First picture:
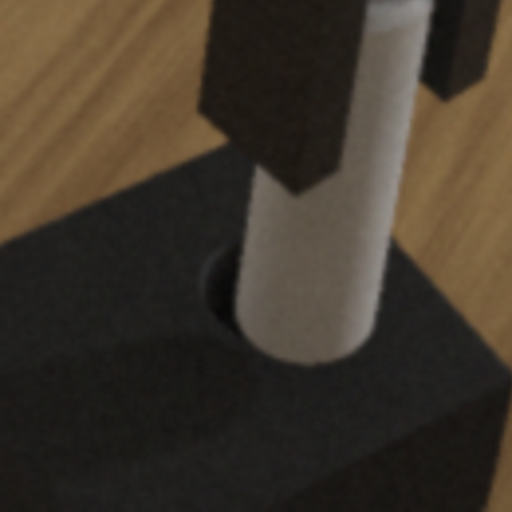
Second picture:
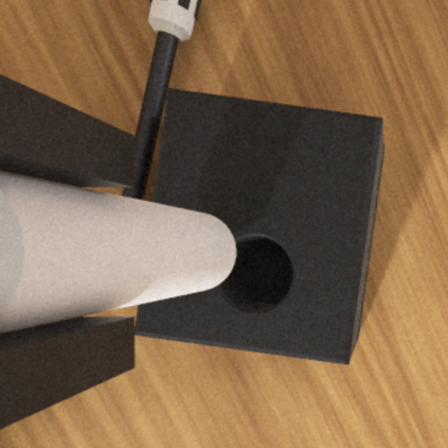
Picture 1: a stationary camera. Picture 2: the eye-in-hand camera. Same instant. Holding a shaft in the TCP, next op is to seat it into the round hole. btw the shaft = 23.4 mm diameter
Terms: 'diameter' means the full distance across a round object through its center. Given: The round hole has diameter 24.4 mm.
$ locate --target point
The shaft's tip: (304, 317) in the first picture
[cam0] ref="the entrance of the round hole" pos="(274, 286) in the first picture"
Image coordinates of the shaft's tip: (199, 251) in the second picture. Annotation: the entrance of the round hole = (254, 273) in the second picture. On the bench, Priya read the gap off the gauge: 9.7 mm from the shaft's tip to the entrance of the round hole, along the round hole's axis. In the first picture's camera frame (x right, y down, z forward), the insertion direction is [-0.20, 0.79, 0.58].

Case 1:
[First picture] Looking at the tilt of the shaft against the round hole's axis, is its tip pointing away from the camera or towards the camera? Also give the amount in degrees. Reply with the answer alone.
0 deg
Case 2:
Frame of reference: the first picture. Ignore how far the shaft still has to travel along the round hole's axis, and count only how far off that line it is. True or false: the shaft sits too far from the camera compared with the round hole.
False
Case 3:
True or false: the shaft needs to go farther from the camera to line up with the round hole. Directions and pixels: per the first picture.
True
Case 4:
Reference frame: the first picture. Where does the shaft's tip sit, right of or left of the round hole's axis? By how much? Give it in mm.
6 mm right
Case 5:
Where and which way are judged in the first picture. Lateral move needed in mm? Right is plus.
-6 mm
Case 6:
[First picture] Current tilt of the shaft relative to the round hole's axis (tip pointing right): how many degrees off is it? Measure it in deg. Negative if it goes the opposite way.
0
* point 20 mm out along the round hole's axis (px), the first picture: (287, 209)
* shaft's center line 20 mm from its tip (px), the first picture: (317, 237)
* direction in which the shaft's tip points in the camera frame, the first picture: [-0.20, 0.79, 0.58]
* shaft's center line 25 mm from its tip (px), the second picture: (157, 251)
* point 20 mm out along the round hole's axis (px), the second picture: (233, 276)
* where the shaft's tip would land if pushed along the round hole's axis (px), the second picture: (212, 251)
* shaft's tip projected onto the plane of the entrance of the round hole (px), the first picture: (297, 354)
